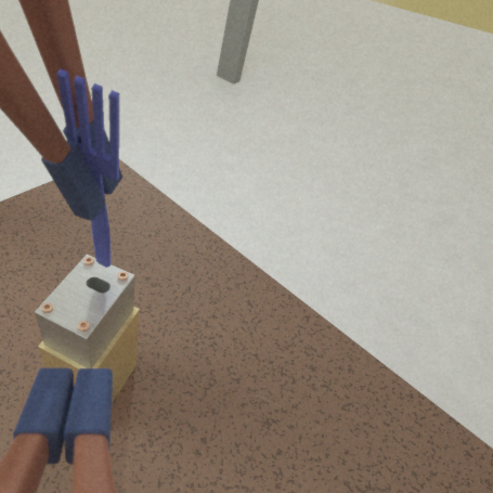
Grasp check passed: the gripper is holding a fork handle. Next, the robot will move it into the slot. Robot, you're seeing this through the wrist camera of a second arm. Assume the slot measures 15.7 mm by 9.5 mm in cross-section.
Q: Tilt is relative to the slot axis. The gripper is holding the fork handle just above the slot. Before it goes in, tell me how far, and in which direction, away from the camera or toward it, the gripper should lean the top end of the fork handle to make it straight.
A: 21 degrees, away from the camera

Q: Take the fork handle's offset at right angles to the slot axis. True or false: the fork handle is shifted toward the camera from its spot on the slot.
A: False

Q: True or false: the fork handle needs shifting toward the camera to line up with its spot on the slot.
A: True

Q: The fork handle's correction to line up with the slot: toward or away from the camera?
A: Toward

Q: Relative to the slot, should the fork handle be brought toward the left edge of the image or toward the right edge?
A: It should be brought toward the left edge.

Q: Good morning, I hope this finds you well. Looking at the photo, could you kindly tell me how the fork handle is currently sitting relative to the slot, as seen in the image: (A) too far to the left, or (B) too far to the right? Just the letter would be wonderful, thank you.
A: B

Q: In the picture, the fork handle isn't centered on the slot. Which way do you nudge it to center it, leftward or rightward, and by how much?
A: Leftward, 4.1 mm
